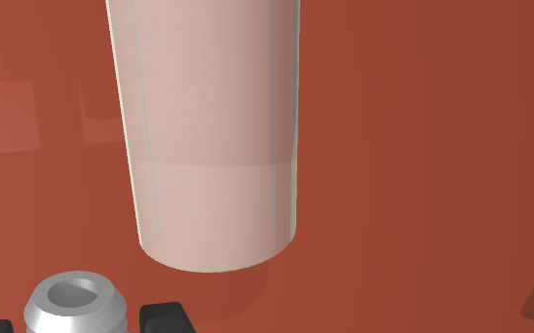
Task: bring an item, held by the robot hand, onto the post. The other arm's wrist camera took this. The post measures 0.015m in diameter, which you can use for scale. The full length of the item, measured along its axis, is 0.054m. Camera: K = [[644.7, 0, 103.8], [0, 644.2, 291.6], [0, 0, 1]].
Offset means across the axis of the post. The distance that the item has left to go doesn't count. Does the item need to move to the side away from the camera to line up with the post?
No
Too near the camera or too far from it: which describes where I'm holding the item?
Too far from it.
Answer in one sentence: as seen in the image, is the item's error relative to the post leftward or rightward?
Its error is rightward.
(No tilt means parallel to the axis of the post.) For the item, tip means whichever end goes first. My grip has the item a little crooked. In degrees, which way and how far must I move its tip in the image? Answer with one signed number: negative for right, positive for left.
5°
